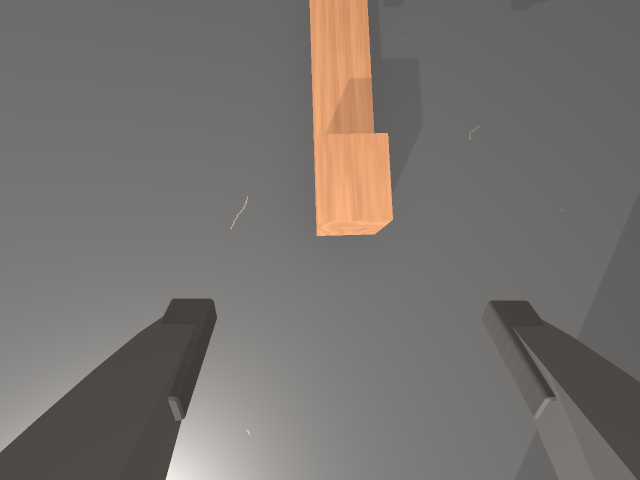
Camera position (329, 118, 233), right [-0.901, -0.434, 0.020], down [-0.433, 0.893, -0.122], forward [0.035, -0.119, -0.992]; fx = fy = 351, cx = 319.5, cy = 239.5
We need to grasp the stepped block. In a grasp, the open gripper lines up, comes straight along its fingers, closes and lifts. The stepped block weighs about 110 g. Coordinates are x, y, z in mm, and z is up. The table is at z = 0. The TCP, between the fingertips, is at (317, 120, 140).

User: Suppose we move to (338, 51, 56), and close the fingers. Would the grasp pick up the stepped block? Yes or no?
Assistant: No

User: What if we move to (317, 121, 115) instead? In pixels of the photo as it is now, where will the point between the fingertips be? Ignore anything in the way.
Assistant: (340, 308)

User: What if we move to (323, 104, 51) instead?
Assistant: (334, 263)
